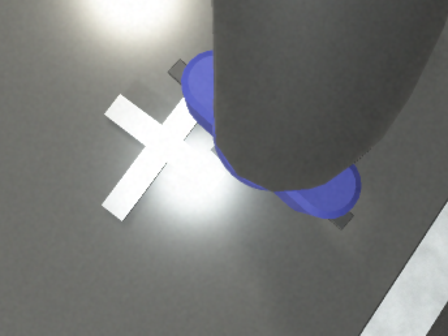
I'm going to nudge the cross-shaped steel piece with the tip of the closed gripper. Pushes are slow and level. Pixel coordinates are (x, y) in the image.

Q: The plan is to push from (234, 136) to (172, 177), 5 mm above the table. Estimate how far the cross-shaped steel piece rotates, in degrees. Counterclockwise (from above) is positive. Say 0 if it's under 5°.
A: -33

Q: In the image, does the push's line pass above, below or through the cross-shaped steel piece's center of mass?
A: Below it

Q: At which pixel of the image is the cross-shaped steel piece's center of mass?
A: (165, 143)

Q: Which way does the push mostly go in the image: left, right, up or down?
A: left
